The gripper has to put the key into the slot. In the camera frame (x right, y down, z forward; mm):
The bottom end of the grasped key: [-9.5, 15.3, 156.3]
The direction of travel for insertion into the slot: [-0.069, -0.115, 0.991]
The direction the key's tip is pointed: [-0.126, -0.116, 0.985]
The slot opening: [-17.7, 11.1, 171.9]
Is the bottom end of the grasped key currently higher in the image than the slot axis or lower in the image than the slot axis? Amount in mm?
2.4 mm lower
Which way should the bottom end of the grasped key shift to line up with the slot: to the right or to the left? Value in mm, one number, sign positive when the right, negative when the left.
-7.0
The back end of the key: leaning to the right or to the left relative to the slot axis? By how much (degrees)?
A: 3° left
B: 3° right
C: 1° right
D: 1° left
B
